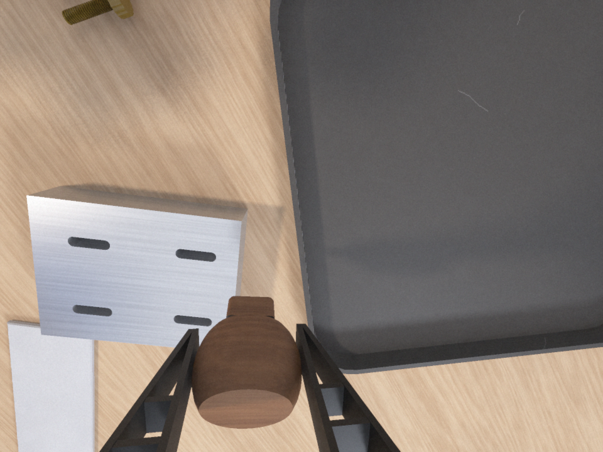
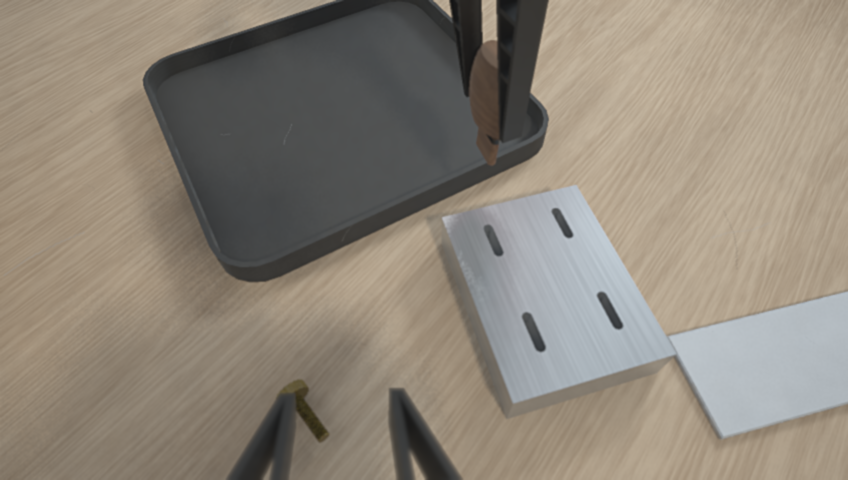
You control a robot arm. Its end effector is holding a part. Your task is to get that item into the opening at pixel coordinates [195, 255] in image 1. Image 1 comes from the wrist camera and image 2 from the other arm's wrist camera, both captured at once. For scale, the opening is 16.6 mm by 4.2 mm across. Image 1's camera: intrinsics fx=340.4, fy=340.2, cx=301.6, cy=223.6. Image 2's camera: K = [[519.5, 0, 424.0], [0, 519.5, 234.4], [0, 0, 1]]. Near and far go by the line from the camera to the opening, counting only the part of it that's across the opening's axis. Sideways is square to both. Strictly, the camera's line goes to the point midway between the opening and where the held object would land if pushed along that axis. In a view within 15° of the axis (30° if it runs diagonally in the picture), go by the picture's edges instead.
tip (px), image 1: (251, 300)
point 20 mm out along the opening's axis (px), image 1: (180, 276)
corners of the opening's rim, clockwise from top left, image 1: (175, 248), (216, 253), (215, 262), (175, 257)
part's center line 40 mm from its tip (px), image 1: (247, 397)
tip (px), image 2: (485, 153)
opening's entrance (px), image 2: (493, 240)
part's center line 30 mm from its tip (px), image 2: (496, 89)
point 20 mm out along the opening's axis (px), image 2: (498, 211)
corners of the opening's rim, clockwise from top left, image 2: (481, 226), (491, 223), (505, 254), (495, 257)
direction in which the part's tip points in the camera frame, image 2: [-0.05, 0.66, 0.75]
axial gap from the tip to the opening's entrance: 0.0243 m
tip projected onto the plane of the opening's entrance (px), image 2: (481, 191)
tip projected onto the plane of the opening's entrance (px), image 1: (258, 270)
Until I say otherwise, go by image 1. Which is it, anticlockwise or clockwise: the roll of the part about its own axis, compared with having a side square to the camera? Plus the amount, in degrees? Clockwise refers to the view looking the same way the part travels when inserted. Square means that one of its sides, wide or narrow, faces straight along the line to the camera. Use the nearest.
clockwise, 1°
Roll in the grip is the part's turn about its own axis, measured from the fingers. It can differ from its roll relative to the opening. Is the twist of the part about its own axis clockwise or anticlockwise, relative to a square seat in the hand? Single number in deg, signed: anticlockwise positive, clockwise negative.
-3
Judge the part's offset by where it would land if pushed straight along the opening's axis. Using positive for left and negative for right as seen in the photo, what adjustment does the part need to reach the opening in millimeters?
+26.0 mm
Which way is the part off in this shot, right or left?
It's off to the right.
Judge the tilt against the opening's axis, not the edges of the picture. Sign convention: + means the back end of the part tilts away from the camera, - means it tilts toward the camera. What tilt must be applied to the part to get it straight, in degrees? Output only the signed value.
-3
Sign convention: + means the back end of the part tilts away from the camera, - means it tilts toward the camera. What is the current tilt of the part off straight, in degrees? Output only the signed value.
+3
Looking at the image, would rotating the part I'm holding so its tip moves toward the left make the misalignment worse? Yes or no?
Yes
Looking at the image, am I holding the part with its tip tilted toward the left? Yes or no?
Yes
